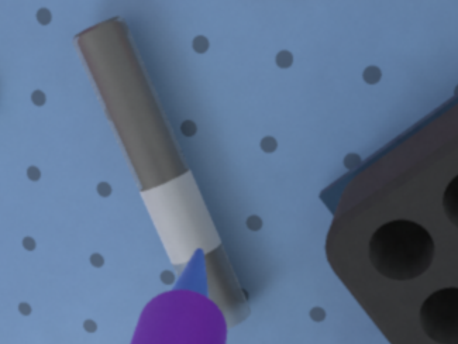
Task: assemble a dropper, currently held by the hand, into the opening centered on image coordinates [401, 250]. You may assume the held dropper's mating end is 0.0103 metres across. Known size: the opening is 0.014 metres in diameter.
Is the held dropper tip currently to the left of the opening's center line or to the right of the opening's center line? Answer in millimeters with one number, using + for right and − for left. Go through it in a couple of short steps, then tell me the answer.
Leading end at [199, 252], opening at [401, 250]
Gap along the axis ≈ 13.9 mm
Pushed straight in, it lands at [214, 233]
Its miss has a component of 177.0 px left
Scale that way ≈ 4.49 px/mm
Offset = 177.0 / 4.49 = 39.4 mm
=> -39.4
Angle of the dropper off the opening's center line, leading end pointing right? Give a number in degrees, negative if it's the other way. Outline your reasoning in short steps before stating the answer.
Leading end at [199, 252]
30 mm back along its center line: [185, 313]
If it were straight, that would be at [156, 306]
The difference has a component of 29.9 px right
At about 5.49 px/mm, that's 29.9 / 5.49 = 5.4 mm
Its back end leans asin(5.4 / 30) = 10° that way, so its leading end points left
=> -10
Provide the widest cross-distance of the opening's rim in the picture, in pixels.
67 px
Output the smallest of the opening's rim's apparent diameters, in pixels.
61 px
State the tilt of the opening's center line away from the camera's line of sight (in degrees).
19°
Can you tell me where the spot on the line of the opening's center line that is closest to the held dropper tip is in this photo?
[399, 272]
